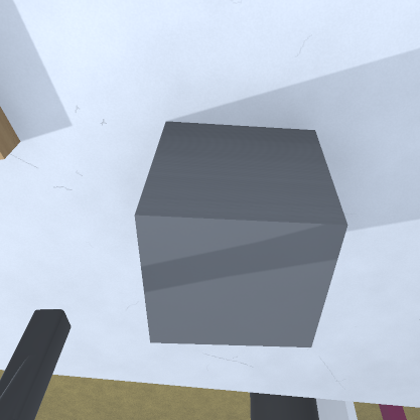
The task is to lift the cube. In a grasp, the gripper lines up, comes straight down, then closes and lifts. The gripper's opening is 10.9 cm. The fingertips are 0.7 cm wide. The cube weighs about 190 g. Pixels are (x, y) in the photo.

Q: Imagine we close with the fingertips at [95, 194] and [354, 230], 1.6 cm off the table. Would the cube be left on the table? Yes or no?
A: No
